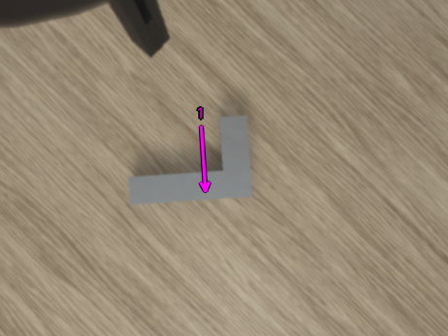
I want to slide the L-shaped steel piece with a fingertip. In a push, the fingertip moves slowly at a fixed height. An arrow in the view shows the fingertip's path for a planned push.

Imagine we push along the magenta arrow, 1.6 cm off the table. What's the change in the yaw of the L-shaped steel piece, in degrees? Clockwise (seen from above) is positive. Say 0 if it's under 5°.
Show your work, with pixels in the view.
The push goes from [201, 126] to [205, 190].
In the view, it goes mostly down.
The center of mass is at [204, 173].
The push's line passes through the center of mass.
Pushing down, through the center of mass, slides it with almost no turn.
Answer: 0
